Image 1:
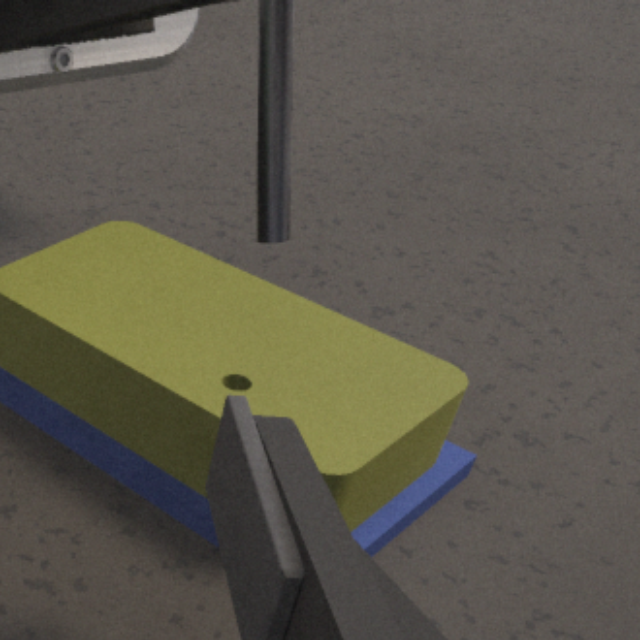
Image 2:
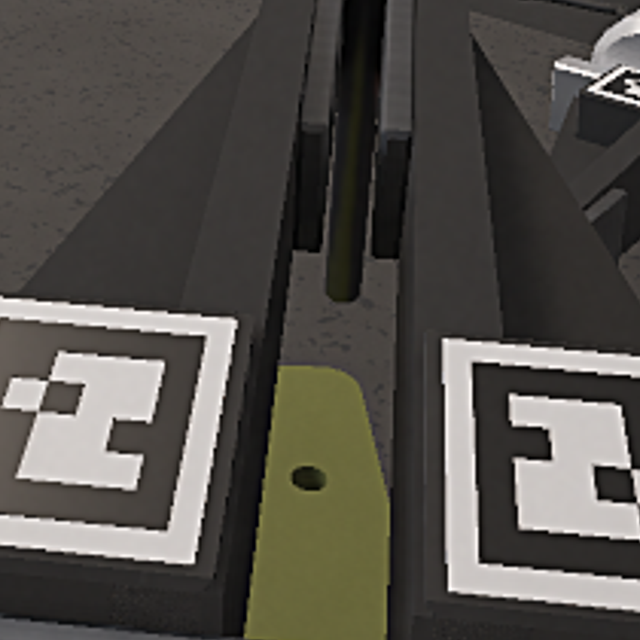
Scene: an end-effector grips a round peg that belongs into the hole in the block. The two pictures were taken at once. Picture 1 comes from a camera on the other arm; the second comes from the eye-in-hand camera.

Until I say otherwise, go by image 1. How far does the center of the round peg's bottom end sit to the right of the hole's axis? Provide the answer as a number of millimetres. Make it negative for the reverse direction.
1
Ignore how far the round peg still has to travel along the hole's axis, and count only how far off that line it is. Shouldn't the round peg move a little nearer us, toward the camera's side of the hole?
No
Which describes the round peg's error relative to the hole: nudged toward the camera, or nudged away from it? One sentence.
It's nudged toward the camera.
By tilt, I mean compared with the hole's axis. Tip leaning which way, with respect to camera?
Toward the camera.
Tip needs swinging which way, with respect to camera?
Away from the camera.
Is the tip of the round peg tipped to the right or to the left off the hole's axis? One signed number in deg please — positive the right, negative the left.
11
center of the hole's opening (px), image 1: (236, 382)
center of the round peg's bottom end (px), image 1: (272, 240)
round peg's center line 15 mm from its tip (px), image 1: (274, 125)
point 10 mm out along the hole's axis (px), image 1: (249, 327)
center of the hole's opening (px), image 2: (309, 478)
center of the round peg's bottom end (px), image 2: (342, 289)
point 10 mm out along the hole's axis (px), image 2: (318, 408)
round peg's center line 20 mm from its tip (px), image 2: (353, 159)
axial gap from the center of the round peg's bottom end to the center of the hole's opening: 25 mm
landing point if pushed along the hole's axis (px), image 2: (318, 471)
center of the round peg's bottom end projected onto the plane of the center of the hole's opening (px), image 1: (239, 389)
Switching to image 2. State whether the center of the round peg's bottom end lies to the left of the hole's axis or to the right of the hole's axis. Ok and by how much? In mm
1 mm right
